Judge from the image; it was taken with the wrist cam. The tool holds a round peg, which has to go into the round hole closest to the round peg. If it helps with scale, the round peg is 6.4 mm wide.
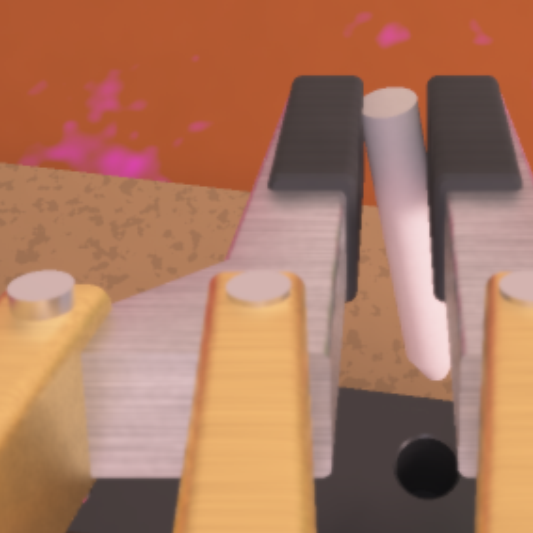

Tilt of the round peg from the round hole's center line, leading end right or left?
Right
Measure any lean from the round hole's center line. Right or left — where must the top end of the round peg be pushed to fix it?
It must be pushed to the right.
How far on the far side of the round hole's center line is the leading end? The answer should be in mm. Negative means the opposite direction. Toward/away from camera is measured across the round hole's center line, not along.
0
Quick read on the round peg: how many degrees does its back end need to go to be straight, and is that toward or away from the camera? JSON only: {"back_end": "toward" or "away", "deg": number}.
{"back_end": "toward", "deg": 19}
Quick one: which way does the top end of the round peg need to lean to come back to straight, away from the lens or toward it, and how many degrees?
Toward the lens, 19°
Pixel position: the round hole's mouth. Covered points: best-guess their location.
[427, 466]
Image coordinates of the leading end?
[436, 373]
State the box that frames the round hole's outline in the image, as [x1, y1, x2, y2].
[396, 436, 458, 496]
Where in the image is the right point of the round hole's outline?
[458, 470]
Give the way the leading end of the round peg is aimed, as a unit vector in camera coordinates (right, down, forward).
[0.15, 0.87, 0.46]
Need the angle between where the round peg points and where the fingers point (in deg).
80
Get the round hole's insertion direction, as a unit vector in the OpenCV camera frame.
[-0.02, 0.67, 0.74]
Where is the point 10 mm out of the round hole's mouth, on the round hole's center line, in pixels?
[430, 433]
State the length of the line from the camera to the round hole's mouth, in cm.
18.1 cm
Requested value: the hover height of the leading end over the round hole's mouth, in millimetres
27
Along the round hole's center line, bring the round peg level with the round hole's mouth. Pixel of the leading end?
[427, 467]
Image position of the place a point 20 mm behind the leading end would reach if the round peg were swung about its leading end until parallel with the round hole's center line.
[445, 284]
